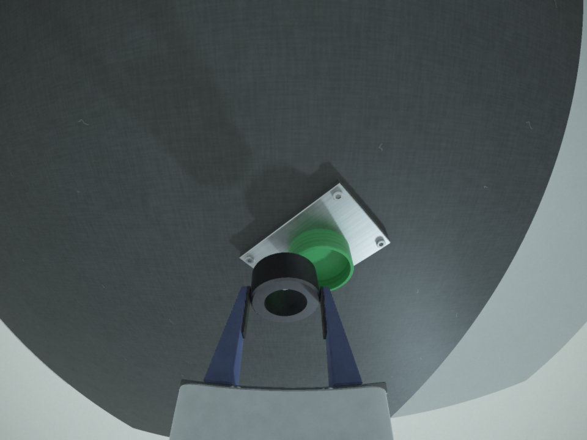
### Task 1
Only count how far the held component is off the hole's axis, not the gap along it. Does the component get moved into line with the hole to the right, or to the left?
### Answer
right
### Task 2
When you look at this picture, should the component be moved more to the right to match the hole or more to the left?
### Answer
right
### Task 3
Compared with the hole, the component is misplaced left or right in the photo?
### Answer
Left
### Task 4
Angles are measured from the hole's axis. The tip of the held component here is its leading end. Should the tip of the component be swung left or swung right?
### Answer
It should be swung right.
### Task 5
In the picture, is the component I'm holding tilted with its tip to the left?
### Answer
Yes
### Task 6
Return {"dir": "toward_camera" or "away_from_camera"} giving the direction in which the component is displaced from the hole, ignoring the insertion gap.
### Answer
{"dir": "toward_camera"}
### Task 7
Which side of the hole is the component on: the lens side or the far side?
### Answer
the lens side
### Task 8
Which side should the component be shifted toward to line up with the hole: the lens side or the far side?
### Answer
the far side
